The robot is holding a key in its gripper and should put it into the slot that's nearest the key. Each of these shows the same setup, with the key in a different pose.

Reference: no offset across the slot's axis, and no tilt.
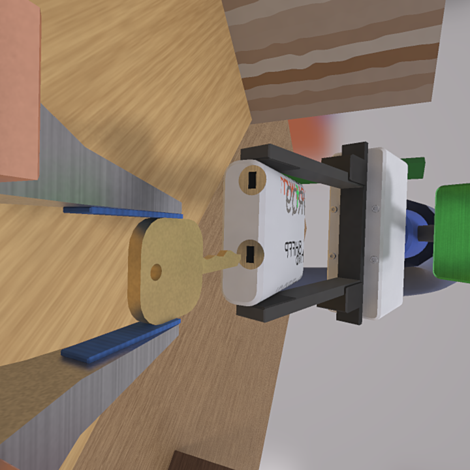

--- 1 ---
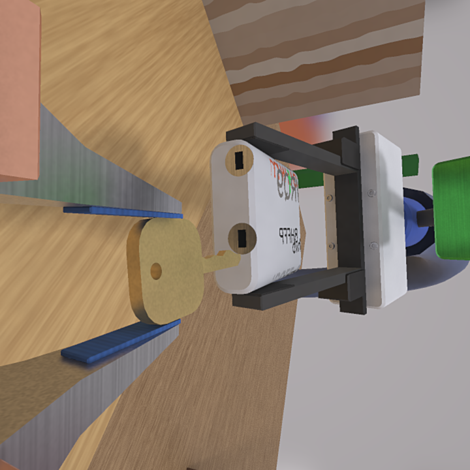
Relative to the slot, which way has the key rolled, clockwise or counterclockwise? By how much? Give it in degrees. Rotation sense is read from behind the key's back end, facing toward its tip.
counterclockwise, 2.9 deg
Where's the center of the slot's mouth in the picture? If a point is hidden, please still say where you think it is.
(242, 238)

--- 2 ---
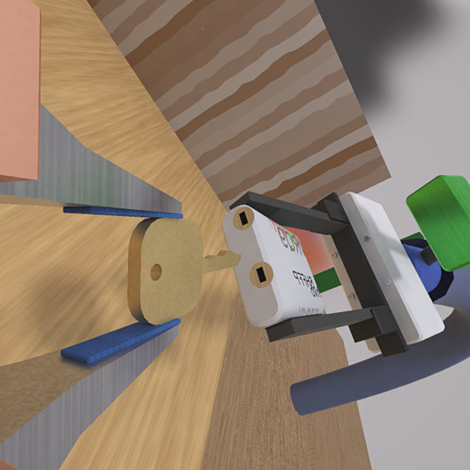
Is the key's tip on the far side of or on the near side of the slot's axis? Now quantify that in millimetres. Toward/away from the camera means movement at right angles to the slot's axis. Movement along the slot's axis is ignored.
near side, 4.3 mm
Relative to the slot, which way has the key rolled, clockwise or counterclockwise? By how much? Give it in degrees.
clockwise, 26.8 deg
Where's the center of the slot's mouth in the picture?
(261, 274)

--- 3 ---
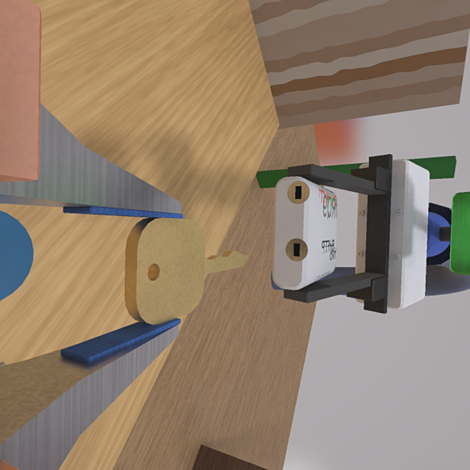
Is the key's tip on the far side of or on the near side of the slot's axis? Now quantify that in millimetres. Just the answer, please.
far side, 0.1 mm
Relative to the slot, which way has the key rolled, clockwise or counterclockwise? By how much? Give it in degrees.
0.0 deg
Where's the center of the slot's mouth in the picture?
(296, 249)

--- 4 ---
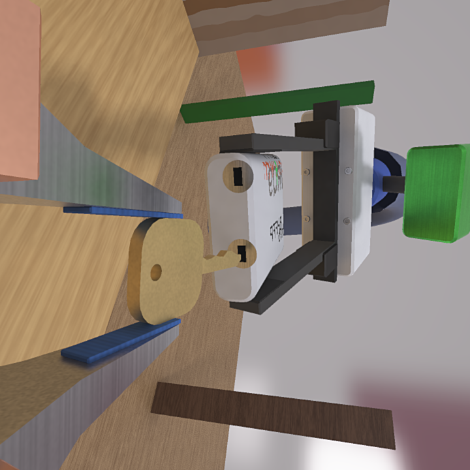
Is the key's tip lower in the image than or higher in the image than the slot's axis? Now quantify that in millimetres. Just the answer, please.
higher, 1.2 mm
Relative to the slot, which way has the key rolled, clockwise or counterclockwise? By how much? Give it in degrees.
clockwise, 1.9 deg
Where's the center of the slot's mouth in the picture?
(241, 253)

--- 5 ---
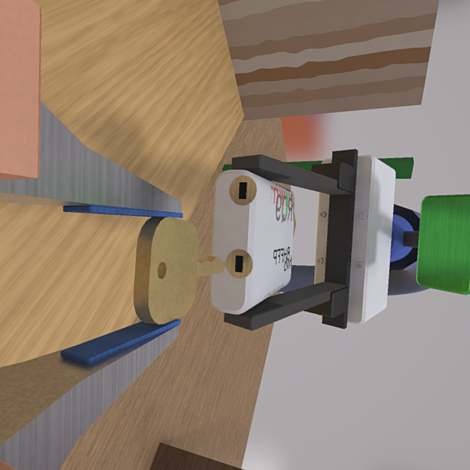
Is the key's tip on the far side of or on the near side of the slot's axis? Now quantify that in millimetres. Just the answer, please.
far side, 1.4 mm
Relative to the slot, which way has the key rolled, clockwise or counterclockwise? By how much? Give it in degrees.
counterclockwise, 1.6 deg
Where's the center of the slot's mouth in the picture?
(239, 263)

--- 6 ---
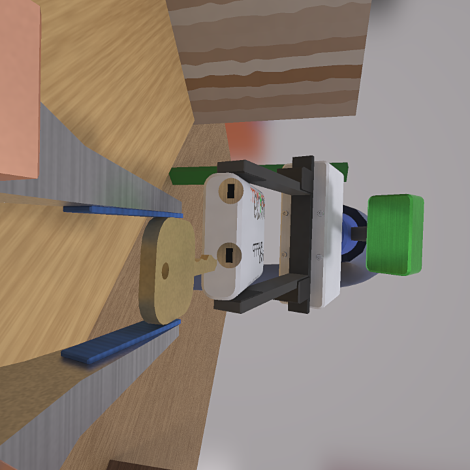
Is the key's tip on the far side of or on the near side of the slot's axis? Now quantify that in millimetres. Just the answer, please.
near side, 1.4 mm
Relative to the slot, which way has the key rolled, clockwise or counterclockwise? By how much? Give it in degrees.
0.0 deg
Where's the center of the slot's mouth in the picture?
(229, 255)

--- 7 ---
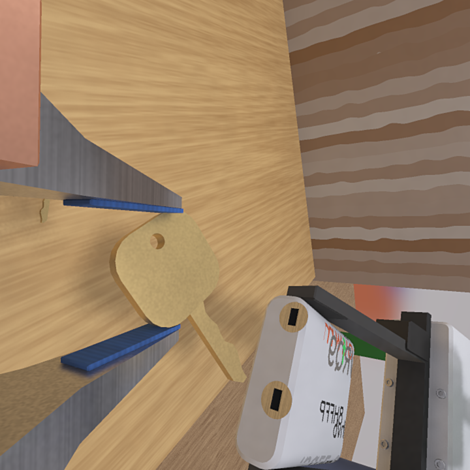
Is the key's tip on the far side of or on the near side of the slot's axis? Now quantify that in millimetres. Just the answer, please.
near side, 2.4 mm
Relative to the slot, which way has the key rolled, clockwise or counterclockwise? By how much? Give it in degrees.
clockwise, 3.0 deg
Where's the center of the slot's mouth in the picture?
(276, 399)
